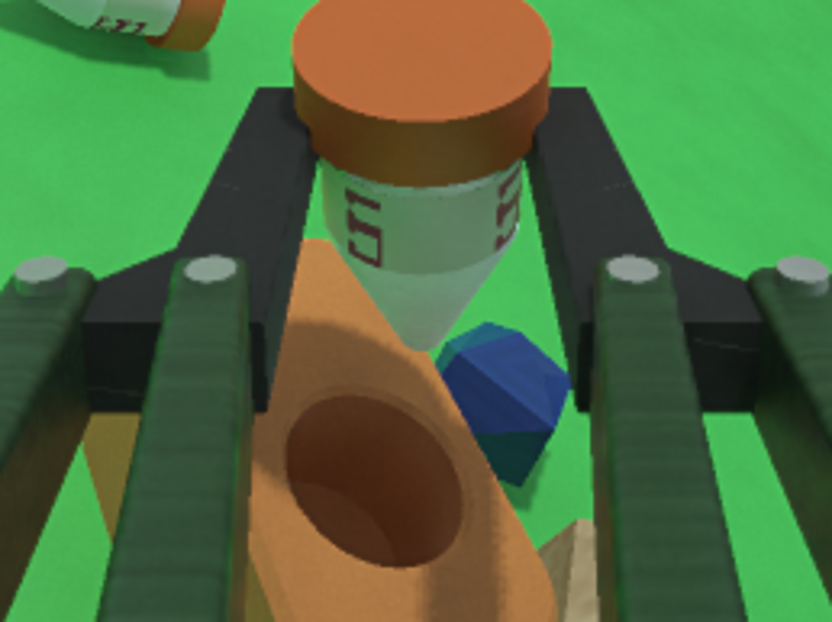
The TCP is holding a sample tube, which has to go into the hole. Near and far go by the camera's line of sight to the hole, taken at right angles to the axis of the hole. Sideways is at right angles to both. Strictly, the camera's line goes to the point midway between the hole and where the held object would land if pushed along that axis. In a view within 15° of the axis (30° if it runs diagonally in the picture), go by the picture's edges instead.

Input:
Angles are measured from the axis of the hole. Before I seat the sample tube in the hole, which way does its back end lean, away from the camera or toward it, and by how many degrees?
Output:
Toward the camera, by 14 degrees.
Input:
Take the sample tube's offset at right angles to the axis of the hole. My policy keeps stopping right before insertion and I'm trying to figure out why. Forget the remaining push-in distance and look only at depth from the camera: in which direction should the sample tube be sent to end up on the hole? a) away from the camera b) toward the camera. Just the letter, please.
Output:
b
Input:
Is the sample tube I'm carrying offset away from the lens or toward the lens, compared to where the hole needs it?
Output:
It's offset away from the lens.
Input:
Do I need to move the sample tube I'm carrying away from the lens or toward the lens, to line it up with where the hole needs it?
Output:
I need to move it toward the lens.
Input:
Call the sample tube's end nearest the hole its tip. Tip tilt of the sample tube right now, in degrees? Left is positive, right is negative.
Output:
-21°
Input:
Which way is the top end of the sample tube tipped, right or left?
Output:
It's tipped left.
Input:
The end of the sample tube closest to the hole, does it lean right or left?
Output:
It leans right.
